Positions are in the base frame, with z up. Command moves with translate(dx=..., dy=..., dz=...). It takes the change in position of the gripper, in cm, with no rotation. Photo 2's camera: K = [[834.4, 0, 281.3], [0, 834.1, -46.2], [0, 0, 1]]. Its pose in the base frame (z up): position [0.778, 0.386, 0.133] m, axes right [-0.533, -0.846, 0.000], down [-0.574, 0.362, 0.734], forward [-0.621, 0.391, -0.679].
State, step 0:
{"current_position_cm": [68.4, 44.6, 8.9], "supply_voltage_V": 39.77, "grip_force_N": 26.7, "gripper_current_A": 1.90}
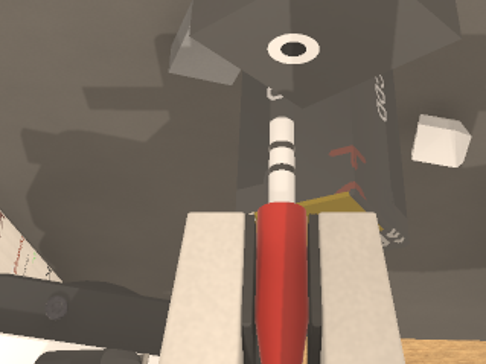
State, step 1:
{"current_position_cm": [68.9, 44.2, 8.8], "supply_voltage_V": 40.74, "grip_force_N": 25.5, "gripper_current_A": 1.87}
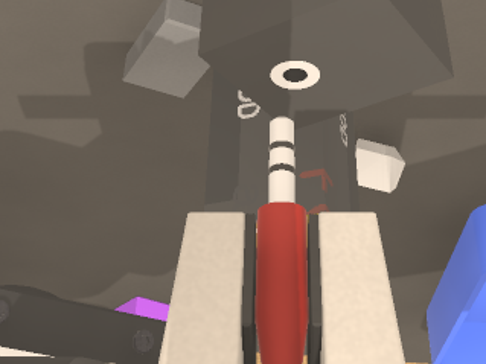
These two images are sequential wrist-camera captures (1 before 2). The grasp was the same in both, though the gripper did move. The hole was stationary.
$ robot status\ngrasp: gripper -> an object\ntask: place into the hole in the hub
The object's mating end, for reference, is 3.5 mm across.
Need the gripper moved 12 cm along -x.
translate(dx=-12.0, dy=0.0, dz=0.0)
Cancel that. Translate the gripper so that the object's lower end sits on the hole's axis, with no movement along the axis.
translate(dx=-0.1, dy=-0.2, dz=0.0)
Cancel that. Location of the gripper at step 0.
[68.4, 44.6, 8.9]
